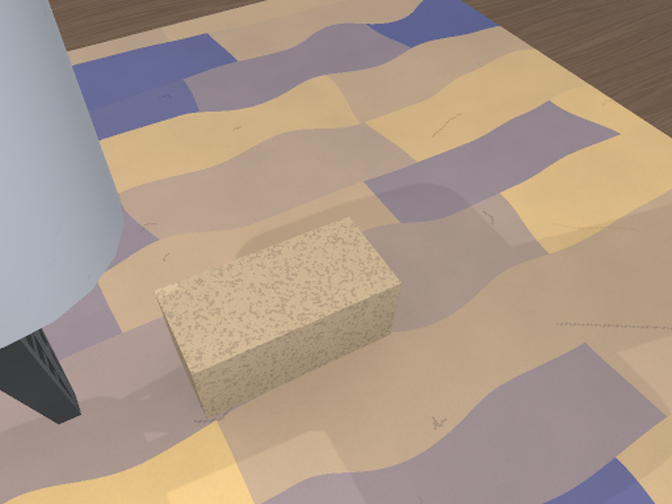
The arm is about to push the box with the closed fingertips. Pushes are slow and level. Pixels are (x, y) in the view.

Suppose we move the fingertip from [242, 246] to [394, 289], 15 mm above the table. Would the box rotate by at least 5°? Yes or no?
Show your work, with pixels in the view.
In the view, it goes mostly right.
The center of mass is at [280, 314].
The push's line passes above the center of mass.
Pushing right, above the center of mass, turns it clockwise.
Answer: Yes
